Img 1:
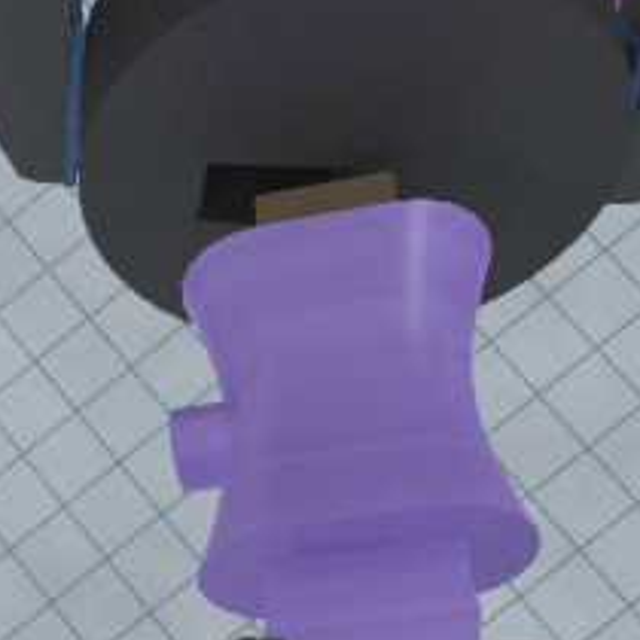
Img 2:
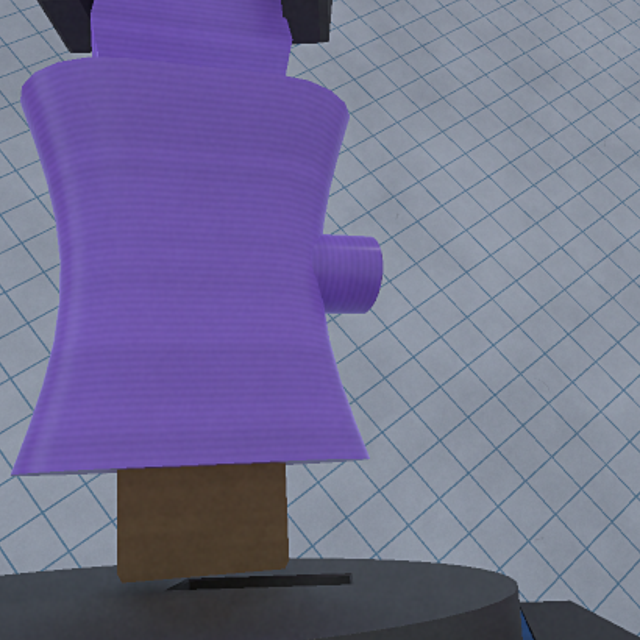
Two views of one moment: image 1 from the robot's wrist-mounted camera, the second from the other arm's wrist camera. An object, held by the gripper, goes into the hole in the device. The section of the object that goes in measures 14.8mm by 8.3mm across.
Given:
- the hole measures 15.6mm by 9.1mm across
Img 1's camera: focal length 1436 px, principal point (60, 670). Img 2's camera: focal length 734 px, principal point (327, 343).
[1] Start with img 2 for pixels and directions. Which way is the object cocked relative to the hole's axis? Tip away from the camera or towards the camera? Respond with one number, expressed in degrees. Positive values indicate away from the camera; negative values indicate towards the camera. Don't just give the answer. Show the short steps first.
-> If it were straight, the object would be seen about 85° from end-on
It's seen about 84° from end-on
Its back end leans 85 - 84 = 1° towards the camera, so its tip points away from the camera
Answer: 1
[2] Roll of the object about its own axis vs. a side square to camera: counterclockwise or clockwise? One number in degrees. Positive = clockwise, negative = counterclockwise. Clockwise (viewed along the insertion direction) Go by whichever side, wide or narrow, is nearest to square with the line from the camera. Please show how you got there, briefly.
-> Across its tip, its midline runs from (121, 577) to (275, 564)
Square to the camera, that would run from (121, 576) to (277, 565)
So it's rolled about 6° counterclockwise
Answer: -6
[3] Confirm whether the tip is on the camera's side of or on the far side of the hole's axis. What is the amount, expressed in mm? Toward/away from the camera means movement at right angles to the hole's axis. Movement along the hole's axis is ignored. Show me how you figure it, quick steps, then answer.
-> Img 2: tip at (200, 570), hole at (264, 581)
Img 1: tip at (326, 208), hole at (273, 197)
Let g be the gap along the axis, d the offset away from img 2's camera, and s the offset to the right in img 2
s ≈ -5.8 mm
In img 2 it looks 1.1 mm out along the axis: 0.99 g + 0.1 d = 1.1
In img 1 it looks 1.8 mm out along the axis: 0.76 g + 0.65 d - 0.05 s = 1.8
Solving: g = 1.0 mm, d = 1.2 mm
Answer: 1.2 mm to the far side
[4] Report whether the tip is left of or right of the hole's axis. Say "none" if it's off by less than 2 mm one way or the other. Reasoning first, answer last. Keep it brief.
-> Tip at (200, 570), hole at (264, 581)
Gap along the axis ≈ 1.1 mm
Pushed straight in, it lands at (200, 582)
Its miss has a component of 63.8 px left
Scale that way ≈ 11.08 px/mm
Offset = 63.8 / 11.08 = 5.8 mm
Answer: left
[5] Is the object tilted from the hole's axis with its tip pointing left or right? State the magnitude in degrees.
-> 1 degree right
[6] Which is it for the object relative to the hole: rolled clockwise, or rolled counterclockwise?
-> counterclockwise
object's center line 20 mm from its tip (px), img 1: (342, 357)
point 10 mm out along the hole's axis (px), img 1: (277, 271)
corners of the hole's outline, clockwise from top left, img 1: (208, 164), (353, 170), (334, 227), (197, 222)
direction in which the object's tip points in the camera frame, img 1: [-0.01, -0.91, 0.42]
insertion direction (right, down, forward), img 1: [0.01, -0.92, 0.39]
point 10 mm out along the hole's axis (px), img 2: (262, 469)
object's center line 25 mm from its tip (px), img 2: (195, 305)
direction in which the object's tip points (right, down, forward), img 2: [0.05, 0.98, -0.18]
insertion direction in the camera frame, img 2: [0.03, 0.98, -0.21]
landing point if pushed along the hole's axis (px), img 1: (325, 201)
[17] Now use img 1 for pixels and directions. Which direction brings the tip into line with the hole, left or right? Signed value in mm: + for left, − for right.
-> 5.6
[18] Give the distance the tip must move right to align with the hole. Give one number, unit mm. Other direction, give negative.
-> -5.6
